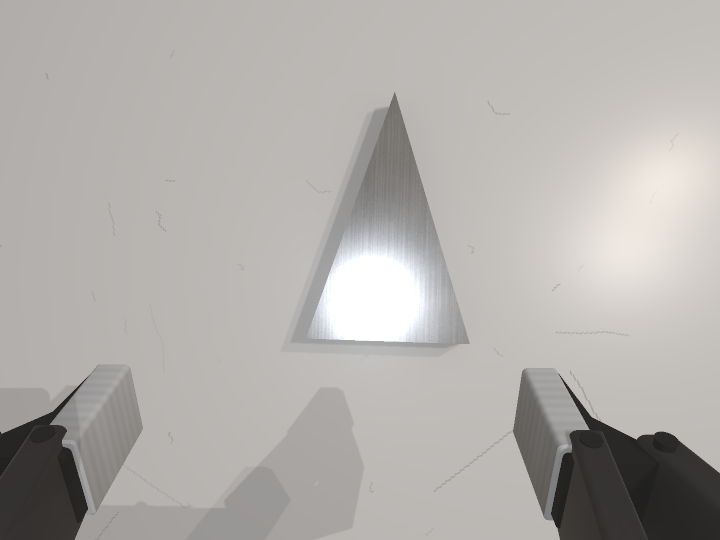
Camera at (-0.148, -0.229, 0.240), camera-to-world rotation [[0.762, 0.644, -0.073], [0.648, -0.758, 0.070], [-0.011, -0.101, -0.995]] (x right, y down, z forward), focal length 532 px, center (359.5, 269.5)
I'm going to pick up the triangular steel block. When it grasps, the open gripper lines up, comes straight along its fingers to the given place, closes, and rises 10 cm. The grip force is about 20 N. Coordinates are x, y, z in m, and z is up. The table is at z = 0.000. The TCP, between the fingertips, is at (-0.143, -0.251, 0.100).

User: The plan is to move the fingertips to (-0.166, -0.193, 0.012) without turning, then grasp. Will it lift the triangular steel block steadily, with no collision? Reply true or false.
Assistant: true

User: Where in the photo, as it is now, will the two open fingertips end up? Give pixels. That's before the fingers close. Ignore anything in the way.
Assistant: (275, 230) and (500, 231)

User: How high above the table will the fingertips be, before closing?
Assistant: 0.012 m

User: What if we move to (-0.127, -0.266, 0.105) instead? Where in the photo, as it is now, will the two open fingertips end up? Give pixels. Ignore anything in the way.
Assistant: (135, 491) and (534, 495)
